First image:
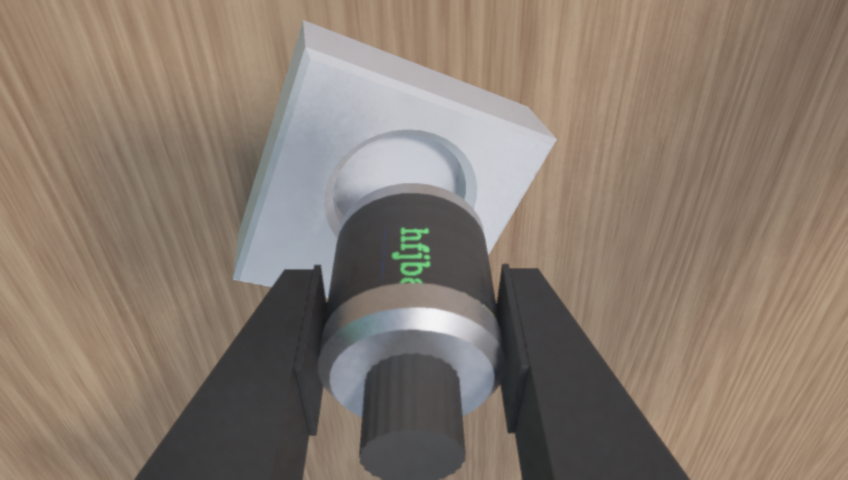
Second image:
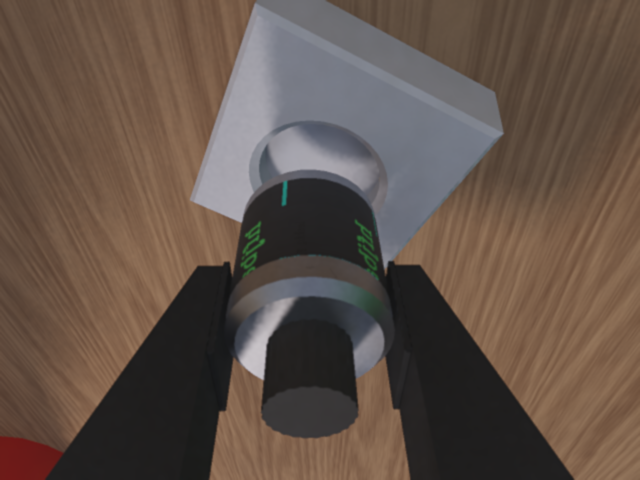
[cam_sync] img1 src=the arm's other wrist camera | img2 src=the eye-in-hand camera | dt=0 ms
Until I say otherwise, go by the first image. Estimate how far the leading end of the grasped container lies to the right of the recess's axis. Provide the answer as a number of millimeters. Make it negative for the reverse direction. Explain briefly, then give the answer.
Leading end at [411, 237], recess at [402, 201]
Gap along the axis ≈ 13.5 mm
Pushed straight in, it lands at [400, 201]
Its miss has a component of 1.9 px left
Scale that way ≈ 4.6 px/mm
Offset = 1.9 / 4.6 = 0.4 mm
So: -0.4
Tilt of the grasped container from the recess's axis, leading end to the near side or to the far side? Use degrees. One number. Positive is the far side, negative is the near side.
-2
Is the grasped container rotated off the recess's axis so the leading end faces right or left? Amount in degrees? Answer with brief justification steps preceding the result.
Leading end at [411, 237]
30 mm back along its center line: [412, 360]
If it were straight, that would be at [446, 348]
The difference has a component of 36.3 px left
At about 6.43 px/mm, that's 36.3 / 6.43 = 5.6 mm
Its rear end leans asin(5.6 / 30) = 11° that way, so its leading end points right
So: right, 11°
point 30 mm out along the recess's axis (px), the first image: [431, 291]
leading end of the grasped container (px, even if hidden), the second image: [309, 220]
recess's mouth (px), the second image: [317, 183]
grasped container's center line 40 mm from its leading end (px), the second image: [309, 377]
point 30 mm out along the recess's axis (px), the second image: [292, 275]
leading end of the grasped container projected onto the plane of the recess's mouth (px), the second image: [318, 183]
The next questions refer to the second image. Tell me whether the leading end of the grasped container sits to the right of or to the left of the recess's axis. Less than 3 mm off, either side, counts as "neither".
neither
